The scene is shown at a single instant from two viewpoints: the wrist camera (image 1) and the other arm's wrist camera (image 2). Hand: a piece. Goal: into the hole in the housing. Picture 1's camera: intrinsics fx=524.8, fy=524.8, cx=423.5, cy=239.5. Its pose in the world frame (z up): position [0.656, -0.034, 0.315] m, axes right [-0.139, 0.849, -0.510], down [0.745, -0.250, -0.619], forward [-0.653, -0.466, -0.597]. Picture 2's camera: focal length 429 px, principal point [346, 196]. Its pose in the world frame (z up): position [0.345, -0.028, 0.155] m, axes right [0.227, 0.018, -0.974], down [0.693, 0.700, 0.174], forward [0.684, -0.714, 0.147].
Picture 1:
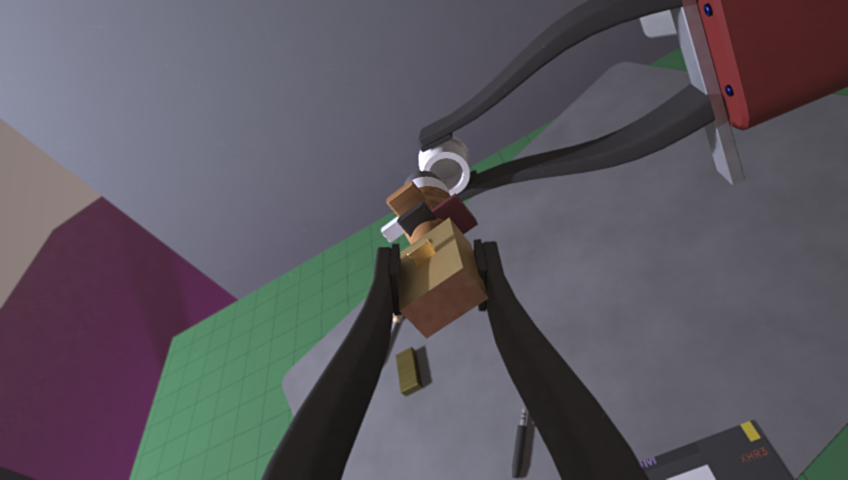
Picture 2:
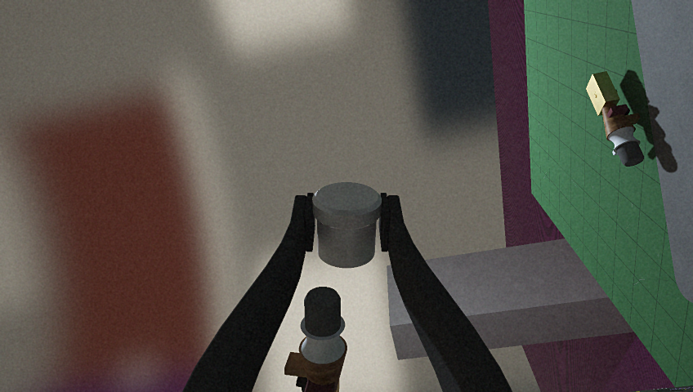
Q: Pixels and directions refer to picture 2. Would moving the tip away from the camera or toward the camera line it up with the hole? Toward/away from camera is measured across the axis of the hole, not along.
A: Toward

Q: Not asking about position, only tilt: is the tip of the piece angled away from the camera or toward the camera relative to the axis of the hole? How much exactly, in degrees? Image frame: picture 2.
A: Away, 4°

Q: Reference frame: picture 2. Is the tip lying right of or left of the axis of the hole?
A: Left

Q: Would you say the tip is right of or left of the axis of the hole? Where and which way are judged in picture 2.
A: Left

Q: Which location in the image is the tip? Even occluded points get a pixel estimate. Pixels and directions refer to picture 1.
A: [422, 187]

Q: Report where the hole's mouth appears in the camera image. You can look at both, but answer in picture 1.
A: [446, 174]

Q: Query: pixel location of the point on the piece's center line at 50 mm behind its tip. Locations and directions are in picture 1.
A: [432, 240]

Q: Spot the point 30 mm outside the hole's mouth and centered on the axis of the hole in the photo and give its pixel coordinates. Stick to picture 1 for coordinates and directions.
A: [449, 200]

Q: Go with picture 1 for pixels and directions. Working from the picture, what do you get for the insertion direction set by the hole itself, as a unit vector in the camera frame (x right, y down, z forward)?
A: [0.00, -0.47, 0.88]

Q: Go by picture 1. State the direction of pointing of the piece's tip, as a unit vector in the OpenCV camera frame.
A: [-0.07, -0.44, 0.90]

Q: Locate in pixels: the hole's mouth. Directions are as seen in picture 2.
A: [346, 250]

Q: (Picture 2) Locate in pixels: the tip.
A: [322, 295]

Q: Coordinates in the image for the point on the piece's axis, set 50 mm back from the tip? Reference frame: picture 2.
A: [323, 383]

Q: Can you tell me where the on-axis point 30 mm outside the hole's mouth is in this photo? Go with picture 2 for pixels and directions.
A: [345, 311]

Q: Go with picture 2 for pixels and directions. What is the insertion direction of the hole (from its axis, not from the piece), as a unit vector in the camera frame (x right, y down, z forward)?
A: [0.01, -0.89, -0.45]

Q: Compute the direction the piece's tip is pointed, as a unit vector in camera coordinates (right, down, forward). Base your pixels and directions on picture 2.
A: [0.01, -0.92, -0.39]

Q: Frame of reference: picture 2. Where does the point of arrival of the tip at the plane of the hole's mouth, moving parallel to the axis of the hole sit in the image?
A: [321, 240]

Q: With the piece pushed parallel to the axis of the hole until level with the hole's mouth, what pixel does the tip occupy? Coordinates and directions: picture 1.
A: [422, 164]

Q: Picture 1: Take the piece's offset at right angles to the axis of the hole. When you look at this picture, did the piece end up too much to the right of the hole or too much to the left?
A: left

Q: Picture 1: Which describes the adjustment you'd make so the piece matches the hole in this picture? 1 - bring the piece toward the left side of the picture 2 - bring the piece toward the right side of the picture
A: 2
